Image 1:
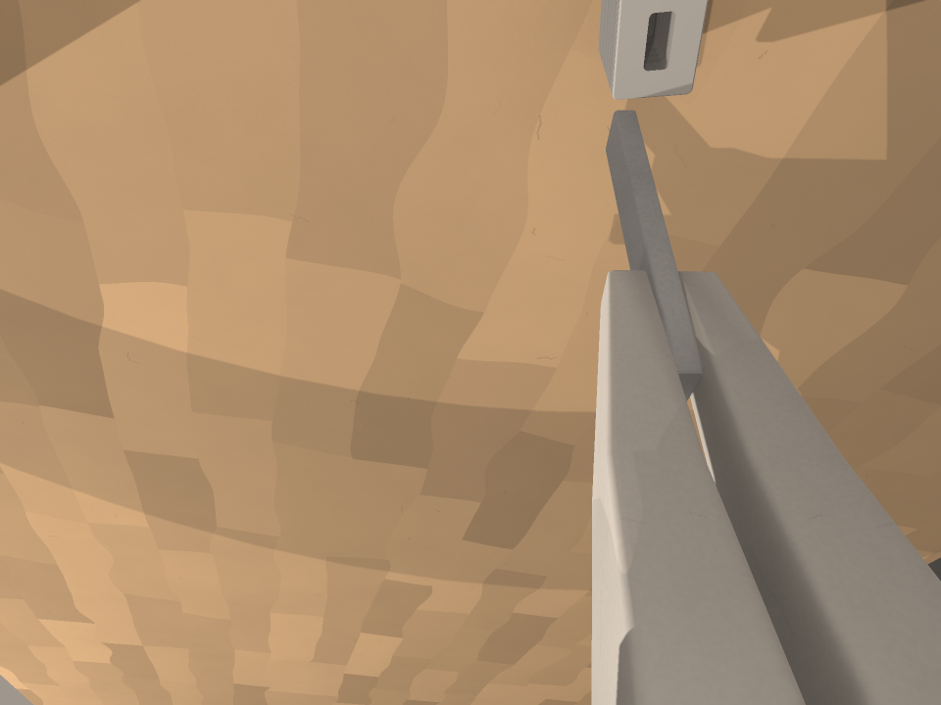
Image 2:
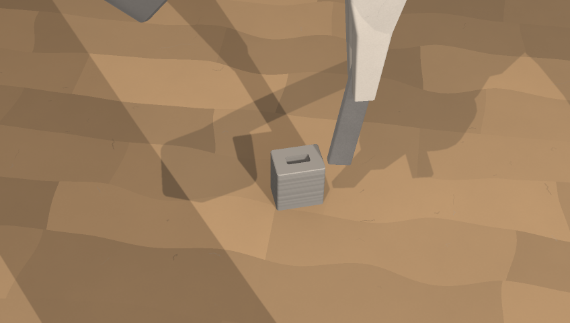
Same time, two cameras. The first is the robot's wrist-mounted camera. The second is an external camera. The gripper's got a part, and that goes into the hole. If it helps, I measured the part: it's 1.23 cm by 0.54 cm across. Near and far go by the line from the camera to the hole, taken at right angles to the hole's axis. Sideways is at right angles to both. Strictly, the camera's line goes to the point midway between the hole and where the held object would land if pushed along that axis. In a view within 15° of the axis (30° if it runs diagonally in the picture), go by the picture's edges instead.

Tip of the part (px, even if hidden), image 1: (620, 130)
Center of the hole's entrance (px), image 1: (659, 42)
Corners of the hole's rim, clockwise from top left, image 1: (649, 13), (676, 10), (668, 69), (642, 71)
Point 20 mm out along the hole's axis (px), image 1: (677, 81)
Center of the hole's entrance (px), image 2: (297, 159)
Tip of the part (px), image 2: (338, 161)
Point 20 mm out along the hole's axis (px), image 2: (298, 131)
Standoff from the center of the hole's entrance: 1 mm
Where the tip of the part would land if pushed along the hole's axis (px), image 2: (338, 163)
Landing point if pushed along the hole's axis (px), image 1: (619, 128)

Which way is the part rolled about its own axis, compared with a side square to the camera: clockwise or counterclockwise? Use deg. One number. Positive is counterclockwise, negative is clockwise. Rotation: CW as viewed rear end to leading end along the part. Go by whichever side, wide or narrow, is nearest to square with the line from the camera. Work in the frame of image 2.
+20

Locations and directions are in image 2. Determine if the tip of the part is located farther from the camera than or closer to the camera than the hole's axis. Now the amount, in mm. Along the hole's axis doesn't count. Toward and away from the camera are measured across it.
Closer, 1 mm

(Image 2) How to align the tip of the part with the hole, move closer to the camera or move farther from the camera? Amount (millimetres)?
Farther, 1 mm

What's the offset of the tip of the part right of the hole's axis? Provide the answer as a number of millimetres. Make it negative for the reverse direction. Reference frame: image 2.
+21

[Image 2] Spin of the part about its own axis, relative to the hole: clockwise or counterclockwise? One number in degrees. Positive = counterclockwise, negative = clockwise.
-6

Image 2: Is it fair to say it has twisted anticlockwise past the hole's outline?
No

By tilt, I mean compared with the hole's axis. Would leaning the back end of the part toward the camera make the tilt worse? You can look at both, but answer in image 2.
No

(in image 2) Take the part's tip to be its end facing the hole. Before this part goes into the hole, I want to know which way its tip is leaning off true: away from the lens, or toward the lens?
Toward the lens

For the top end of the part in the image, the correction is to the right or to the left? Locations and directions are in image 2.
left

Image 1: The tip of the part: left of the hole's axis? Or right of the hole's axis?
Left

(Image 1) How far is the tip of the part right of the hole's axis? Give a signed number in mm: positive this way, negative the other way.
-15
